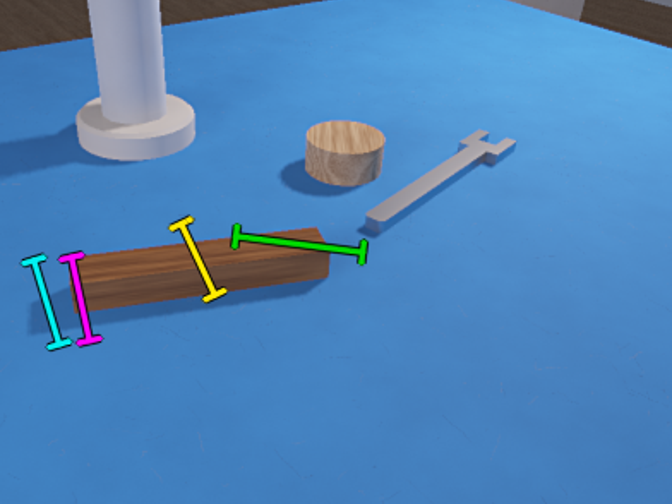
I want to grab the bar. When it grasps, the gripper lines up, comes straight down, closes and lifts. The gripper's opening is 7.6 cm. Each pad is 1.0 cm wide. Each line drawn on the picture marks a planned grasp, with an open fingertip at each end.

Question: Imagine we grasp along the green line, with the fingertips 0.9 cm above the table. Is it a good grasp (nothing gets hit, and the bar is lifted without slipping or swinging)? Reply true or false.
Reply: false
